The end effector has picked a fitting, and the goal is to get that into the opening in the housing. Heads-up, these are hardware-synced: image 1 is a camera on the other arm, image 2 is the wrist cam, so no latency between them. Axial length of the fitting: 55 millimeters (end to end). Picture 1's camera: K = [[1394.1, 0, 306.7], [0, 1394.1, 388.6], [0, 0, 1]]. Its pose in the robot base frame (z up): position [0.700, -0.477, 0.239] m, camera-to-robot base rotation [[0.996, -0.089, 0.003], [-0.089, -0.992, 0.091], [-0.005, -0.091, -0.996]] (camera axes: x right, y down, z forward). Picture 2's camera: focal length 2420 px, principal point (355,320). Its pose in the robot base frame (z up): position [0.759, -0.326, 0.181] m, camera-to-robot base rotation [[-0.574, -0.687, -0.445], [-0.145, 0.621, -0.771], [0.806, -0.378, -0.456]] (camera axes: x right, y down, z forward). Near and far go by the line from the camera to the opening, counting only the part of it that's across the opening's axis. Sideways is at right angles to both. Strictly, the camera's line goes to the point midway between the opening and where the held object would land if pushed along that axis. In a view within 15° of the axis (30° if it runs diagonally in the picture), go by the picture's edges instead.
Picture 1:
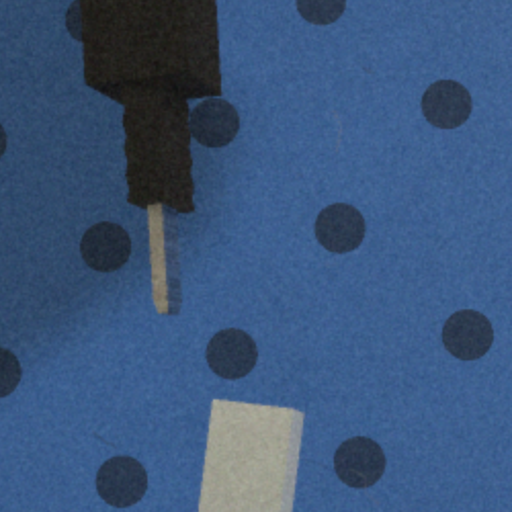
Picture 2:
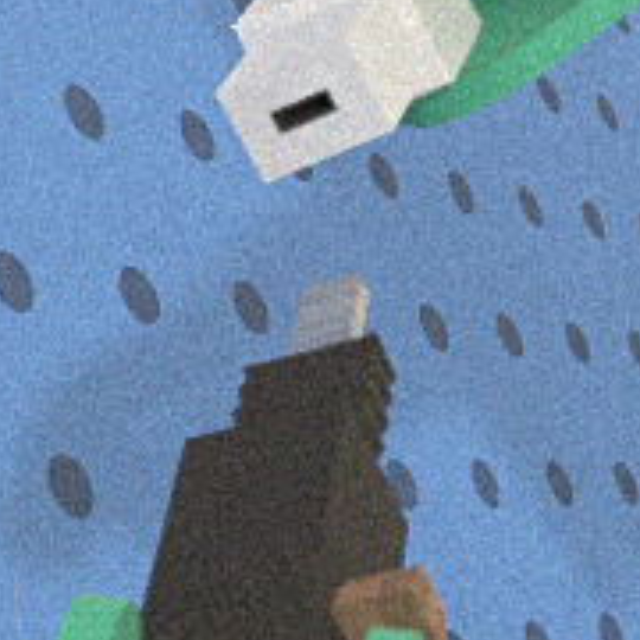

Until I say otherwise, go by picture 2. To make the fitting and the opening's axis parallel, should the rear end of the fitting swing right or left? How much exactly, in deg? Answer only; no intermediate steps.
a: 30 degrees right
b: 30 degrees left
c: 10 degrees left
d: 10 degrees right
c

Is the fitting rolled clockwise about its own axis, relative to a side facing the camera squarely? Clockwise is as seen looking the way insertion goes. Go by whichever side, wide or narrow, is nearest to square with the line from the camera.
No

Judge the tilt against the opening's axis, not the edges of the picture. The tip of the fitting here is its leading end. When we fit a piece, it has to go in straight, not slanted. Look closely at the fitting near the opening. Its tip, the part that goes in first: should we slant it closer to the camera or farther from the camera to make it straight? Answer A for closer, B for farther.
B

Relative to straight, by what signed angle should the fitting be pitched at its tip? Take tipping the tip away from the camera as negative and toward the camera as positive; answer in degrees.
-4°

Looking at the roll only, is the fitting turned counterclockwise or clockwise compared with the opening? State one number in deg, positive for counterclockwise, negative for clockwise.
-8

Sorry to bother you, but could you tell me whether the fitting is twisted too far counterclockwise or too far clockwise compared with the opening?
Clockwise

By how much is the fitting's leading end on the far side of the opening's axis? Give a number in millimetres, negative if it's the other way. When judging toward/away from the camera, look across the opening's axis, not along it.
6.0

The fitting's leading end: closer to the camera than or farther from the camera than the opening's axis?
Farther
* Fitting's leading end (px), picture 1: (168,313)
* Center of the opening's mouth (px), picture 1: (260,406)
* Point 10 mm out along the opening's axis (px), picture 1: (273,303)
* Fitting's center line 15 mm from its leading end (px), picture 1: (159,160)
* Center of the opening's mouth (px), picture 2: (303,111)
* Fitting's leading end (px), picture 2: (337,283)
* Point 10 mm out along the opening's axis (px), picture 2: (266,166)
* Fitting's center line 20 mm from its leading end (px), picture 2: (301,463)
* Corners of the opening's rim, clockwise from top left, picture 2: (270,113), (326,89), (337,109), (281,133)
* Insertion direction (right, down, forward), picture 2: [0.23, -0.44, 0.87]
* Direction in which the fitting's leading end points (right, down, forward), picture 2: [0.10, -0.57, 0.81]
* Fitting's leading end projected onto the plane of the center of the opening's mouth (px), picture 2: (362,236)
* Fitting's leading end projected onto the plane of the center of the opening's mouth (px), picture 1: (158,394)
